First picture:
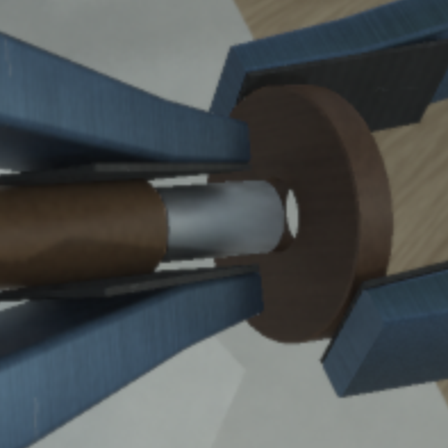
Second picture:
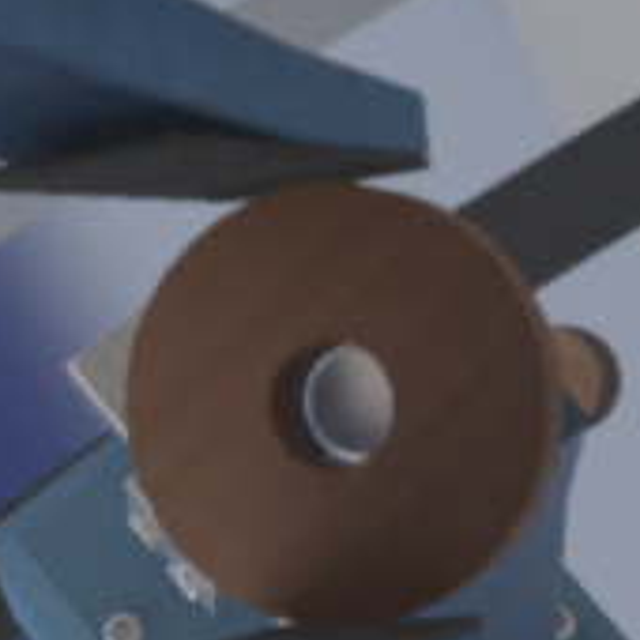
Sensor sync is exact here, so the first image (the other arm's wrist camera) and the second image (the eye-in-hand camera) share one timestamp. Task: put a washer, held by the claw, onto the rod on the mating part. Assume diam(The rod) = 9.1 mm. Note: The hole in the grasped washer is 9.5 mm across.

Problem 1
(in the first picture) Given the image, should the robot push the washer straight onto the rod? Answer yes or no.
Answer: Yes. It's lined up and straight, so slide it straight on.

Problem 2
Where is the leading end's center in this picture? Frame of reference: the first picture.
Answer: x=275, y=214

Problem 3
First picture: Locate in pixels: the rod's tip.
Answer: x=265, y=216

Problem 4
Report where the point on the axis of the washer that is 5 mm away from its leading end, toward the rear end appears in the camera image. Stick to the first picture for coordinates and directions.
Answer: x=306, y=212

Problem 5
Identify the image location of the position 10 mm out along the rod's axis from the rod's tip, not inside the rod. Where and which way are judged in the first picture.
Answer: x=327, y=210

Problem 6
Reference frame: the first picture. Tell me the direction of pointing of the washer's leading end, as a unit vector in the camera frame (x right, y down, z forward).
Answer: [-0.84, 0.05, -0.54]

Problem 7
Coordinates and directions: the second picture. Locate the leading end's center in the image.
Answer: x=352, y=402

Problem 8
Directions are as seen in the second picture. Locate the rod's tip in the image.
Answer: x=359, y=401

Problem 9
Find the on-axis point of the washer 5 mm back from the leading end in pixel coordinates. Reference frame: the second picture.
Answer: x=331, y=405

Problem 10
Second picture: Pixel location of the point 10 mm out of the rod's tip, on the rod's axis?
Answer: x=317, y=406

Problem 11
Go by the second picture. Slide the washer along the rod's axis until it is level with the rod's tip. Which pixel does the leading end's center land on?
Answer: x=358, y=402

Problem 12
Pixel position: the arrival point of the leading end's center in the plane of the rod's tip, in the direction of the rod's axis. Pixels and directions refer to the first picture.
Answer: x=265, y=215
